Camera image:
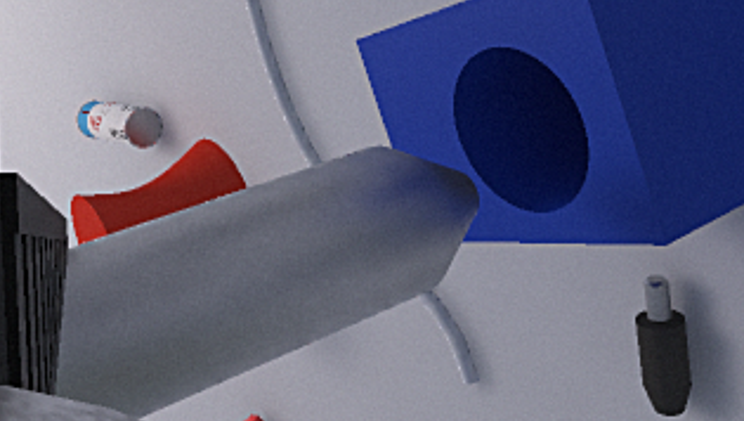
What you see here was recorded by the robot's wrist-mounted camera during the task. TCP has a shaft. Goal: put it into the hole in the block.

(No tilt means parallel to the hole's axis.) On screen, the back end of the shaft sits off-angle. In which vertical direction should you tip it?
Down
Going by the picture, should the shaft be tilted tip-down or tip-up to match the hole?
tip-up
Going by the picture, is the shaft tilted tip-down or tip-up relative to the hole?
tip-down
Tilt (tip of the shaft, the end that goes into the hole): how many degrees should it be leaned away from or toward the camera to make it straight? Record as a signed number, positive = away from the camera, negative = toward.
-6°
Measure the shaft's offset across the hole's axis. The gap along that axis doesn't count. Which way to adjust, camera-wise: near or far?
Near.
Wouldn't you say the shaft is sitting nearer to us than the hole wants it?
No
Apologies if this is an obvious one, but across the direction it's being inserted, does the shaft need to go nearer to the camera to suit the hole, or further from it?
nearer
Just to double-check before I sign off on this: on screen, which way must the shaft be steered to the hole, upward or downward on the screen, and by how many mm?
Upward, 7 mm
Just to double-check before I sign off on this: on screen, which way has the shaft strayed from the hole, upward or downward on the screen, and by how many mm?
Downward, 7 mm
